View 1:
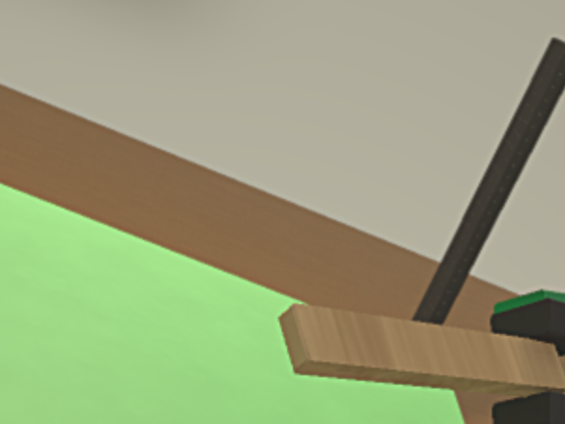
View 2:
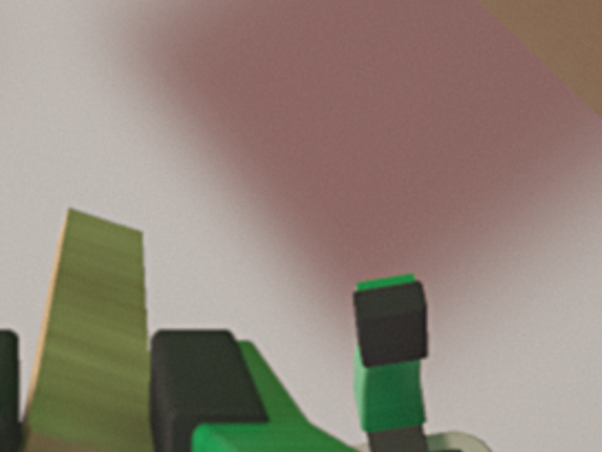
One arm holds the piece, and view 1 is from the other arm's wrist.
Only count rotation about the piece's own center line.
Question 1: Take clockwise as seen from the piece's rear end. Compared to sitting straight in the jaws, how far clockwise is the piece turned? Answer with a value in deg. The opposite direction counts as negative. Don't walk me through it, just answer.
18

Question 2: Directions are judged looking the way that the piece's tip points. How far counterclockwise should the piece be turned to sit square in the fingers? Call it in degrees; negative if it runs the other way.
18

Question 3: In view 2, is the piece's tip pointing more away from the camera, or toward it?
Away

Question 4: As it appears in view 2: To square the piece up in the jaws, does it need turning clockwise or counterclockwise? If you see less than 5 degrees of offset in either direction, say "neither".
Counterclockwise
